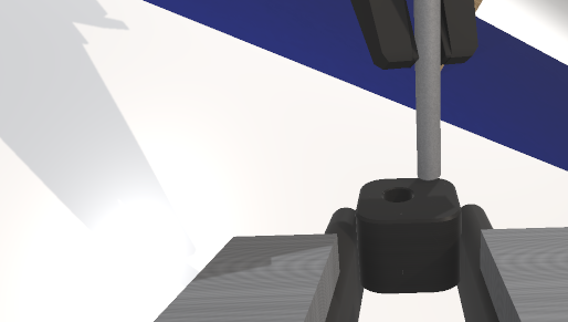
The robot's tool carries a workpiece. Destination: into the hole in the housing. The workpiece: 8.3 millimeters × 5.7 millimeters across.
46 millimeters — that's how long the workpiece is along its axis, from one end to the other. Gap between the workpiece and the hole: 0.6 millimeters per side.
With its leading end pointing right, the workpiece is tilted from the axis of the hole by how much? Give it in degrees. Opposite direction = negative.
0.0
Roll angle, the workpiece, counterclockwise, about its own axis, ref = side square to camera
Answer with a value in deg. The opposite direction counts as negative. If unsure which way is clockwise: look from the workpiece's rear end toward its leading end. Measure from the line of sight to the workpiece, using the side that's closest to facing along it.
-5.1
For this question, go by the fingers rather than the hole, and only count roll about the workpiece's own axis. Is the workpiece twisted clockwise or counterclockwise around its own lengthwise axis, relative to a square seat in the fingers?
Clockwise
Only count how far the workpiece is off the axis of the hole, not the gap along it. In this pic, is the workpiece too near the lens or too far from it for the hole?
Too far
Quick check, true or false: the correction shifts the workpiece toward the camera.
True
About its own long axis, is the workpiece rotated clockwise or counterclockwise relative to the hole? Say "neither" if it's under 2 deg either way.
Clockwise
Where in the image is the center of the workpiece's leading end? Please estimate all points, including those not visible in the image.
[429, 175]
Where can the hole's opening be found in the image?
[397, 194]
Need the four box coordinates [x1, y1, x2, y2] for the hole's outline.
[382, 187, 412, 201]
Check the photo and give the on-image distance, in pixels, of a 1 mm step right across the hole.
4.4
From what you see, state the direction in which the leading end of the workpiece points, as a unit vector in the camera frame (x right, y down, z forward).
[0.02, 0.92, 0.39]
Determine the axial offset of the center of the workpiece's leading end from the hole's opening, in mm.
0.7
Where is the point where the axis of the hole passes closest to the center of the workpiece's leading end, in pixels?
[397, 191]
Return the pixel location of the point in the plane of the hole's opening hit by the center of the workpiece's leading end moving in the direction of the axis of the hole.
[429, 178]
